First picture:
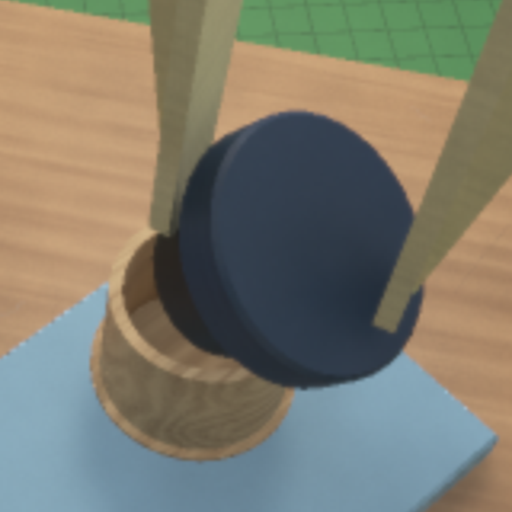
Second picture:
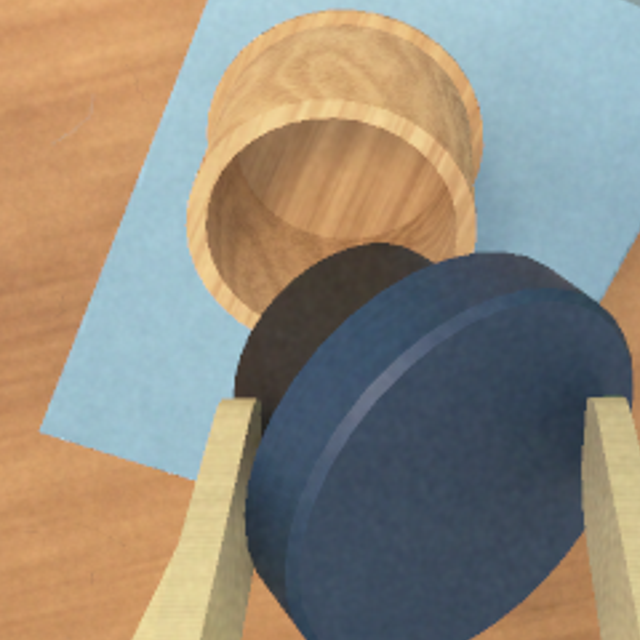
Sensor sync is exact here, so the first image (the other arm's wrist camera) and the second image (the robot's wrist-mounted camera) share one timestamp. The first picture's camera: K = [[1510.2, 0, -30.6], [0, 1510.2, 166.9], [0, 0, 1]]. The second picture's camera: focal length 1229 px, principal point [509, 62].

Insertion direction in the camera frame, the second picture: [-0.06, -0.37, 0.93]
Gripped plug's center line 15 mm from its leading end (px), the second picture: [413, 420]
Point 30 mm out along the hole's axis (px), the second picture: [311, 365]
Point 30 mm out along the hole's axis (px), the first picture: [229, 204]
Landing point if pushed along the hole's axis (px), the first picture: [208, 326]
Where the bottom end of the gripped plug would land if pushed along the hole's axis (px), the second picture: [354, 275]
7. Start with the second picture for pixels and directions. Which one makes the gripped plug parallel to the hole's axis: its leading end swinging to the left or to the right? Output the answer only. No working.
Right
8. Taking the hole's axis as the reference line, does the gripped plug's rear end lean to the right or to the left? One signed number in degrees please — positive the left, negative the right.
-35
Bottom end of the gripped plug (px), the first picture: [220, 275]
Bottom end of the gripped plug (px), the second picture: [345, 353]
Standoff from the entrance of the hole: 18.1 mm
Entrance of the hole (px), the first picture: [209, 293]
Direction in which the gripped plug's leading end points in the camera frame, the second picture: [-0.62, -0.34, 0.71]
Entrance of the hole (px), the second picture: [332, 231]
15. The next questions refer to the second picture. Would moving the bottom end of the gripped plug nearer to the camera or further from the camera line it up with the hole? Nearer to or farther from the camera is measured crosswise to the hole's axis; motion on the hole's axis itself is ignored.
Nearer
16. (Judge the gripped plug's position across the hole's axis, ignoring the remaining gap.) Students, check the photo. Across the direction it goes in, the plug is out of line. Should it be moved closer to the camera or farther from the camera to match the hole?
Closer
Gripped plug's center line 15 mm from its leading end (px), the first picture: [274, 258]
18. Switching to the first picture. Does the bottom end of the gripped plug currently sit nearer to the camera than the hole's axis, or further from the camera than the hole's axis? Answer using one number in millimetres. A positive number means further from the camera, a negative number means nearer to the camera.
-7.3
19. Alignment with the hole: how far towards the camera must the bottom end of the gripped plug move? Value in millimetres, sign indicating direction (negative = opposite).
-7.3
